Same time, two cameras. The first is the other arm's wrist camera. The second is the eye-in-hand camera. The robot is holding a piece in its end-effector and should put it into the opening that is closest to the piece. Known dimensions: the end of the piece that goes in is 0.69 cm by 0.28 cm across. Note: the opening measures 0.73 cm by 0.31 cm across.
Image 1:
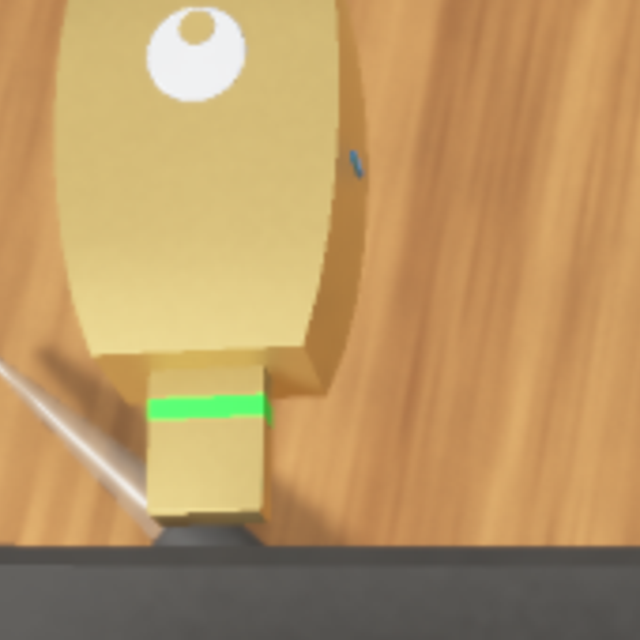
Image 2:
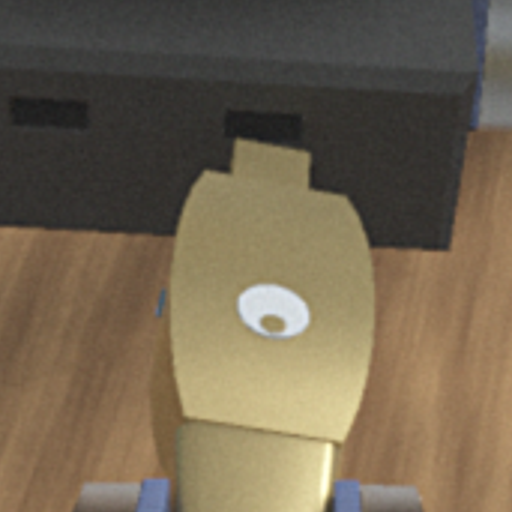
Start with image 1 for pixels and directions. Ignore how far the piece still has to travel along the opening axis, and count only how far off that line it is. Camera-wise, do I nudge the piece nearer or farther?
nearer
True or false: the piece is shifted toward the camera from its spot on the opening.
False
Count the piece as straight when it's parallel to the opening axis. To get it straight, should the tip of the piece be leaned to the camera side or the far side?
Lean it 3° to the far side.
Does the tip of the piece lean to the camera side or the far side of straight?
It leans to the camera side, by 3°.
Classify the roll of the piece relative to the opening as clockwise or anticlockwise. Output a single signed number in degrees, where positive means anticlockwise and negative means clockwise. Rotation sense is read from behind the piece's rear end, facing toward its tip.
-9
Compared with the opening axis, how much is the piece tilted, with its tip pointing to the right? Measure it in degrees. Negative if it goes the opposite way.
-1
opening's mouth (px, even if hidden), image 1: x=219, y=564
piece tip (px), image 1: x=209, y=518
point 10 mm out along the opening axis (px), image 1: x=220, y=397
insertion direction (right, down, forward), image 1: [0.00, 0.99, -0.10]
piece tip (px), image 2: x=269, y=157
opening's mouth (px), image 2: x=263, y=128
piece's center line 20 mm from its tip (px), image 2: x=262, y=306
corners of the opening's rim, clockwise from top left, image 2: x=225, y=111, x=303, y=116, x=301, y=144, x=224, y=139
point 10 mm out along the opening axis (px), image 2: x=261, y=193
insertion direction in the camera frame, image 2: [0.01, -0.75, 0.66]
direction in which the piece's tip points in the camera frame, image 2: [0.02, -0.78, 0.62]
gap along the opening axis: 3.0 mm
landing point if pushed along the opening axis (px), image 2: x=270, y=138
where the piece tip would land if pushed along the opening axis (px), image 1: x=208, y=568
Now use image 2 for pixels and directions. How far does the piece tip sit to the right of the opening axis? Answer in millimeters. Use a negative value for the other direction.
0.7
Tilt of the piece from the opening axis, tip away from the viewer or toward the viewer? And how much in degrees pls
toward, 3°
